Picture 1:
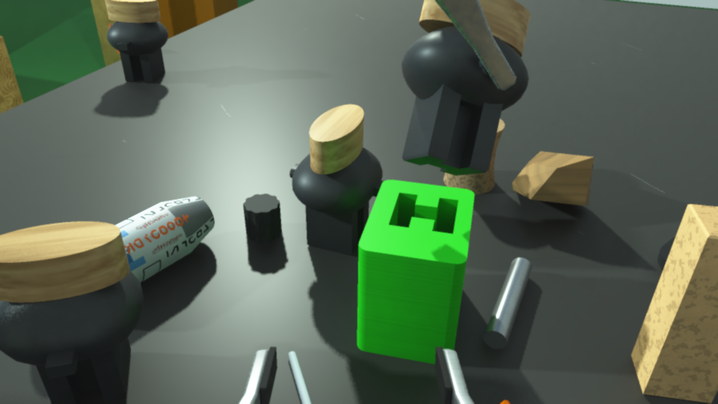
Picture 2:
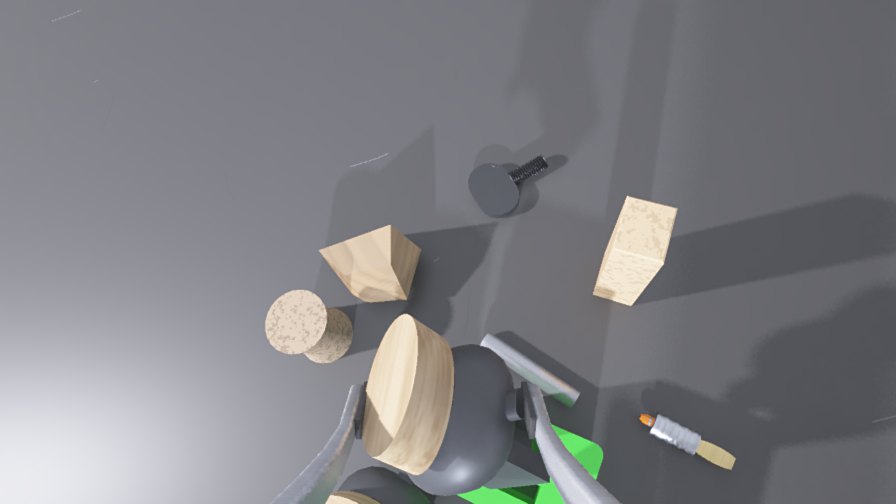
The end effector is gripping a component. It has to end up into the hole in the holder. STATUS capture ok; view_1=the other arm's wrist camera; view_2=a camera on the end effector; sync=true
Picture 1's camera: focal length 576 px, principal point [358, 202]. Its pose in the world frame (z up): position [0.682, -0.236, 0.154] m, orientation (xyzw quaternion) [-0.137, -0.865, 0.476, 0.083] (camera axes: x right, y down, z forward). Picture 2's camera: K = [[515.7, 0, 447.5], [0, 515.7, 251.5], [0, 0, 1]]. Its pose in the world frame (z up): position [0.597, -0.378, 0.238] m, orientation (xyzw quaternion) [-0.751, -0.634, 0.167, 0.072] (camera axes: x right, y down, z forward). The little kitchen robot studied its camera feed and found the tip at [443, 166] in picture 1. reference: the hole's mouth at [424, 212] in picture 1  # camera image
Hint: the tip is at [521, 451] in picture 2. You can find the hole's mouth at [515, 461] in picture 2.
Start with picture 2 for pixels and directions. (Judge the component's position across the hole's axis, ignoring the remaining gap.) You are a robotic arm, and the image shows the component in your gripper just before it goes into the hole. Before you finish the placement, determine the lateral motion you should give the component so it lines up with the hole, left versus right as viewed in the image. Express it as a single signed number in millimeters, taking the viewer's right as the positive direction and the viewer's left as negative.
-2.8 mm
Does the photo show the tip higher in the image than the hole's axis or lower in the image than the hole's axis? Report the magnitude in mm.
3.9 mm higher
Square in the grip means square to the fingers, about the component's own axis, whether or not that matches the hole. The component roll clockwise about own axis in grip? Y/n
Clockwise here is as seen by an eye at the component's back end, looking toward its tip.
yes
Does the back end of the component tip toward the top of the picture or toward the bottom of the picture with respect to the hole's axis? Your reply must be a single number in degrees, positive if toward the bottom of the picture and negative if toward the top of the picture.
-19
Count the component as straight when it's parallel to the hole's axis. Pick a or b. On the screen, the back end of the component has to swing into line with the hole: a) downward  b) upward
a
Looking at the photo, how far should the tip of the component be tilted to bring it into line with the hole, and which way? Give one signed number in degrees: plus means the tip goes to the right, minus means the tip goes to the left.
-32°
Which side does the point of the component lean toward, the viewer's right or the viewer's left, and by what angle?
The viewer's right, 32°
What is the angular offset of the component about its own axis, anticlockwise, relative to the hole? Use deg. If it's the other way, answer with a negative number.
+26
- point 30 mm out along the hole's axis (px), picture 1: [431, 133]
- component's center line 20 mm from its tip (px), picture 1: [456, 107]
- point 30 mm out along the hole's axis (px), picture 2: [511, 467]
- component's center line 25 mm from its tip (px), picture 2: [471, 423]
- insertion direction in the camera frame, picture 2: [0.16, 0.32, 0.93]
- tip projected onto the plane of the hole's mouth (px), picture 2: [522, 448]
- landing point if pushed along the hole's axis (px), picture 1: [437, 215]
